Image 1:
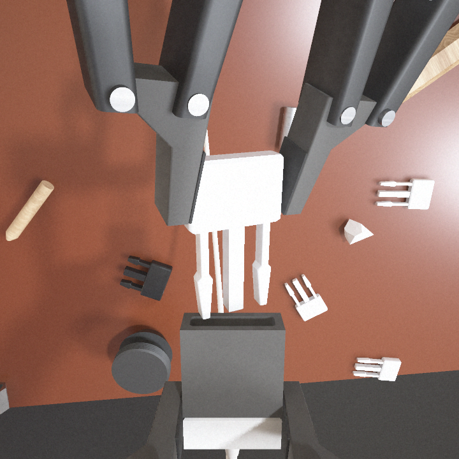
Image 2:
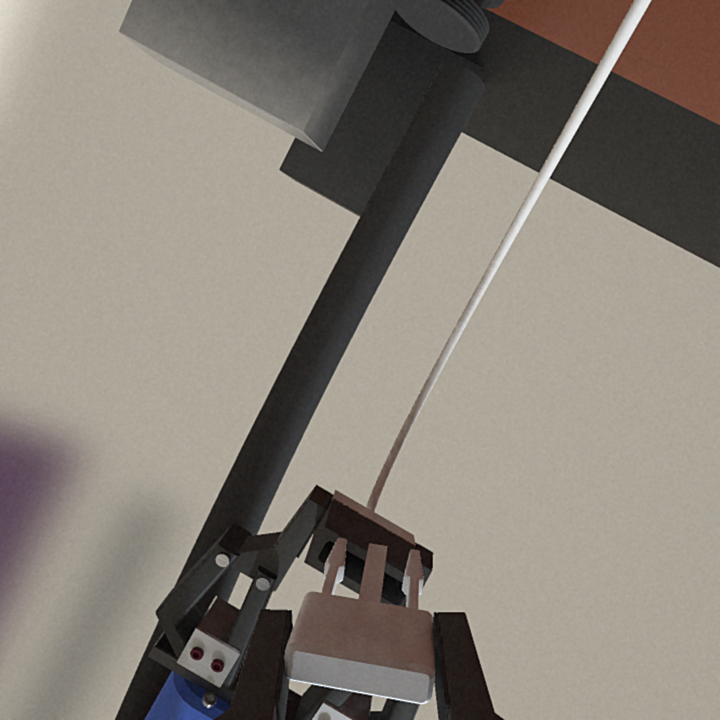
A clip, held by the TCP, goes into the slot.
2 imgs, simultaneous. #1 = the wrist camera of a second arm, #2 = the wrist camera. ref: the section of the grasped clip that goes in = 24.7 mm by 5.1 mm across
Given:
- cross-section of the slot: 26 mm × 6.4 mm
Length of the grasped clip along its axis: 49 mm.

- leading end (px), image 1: (233, 307)
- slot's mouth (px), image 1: (232, 320)
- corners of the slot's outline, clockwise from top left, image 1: (191, 316), (273, 316), (276, 326), (189, 326)
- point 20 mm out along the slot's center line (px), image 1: (232, 259)
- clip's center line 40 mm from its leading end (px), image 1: (233, 188)
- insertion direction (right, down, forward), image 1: [0.00, 0.97, 0.24]
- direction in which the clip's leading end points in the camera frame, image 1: [0.00, 0.92, 0.38]
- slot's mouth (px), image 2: (363, 573)
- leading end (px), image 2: (377, 552)
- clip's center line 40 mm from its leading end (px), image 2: (362, 645)
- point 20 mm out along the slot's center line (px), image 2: (361, 605)
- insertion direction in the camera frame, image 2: [0.03, -0.02, 1.00]
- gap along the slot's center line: 1.1 mm
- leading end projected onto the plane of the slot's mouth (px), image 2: (377, 551)
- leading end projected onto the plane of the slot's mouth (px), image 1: (233, 310)
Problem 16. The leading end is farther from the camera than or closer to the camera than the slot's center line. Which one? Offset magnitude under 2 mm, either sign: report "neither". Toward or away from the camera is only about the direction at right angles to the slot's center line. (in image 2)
closer
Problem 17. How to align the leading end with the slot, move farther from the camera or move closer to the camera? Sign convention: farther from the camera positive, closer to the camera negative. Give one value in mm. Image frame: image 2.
6.2
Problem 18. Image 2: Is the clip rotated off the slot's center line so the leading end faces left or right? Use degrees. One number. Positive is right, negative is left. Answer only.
4
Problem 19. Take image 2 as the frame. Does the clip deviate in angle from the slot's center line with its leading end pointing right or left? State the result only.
right
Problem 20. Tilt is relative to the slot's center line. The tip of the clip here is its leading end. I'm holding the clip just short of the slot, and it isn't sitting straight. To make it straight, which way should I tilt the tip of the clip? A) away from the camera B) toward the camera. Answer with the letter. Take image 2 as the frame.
A
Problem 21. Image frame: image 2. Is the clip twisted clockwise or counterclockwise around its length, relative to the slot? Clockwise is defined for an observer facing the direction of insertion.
counterclockwise
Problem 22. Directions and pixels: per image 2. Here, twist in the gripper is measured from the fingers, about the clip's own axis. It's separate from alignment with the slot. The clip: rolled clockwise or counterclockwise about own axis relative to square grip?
clockwise
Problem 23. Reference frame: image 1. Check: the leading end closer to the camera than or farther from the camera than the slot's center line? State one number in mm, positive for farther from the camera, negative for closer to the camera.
7.2
